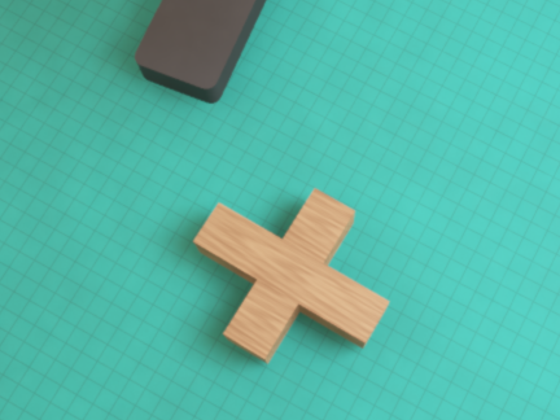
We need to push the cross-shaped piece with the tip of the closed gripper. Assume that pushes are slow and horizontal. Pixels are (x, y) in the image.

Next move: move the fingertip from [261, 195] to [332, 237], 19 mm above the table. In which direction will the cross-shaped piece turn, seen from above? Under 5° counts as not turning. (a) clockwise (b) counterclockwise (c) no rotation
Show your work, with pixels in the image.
In the image, it goes mostly right.
The center of mass is at [291, 276].
The push's line passes above the center of mass.
Pushing right, above the center of mass, turns it clockwise.
Answer: a
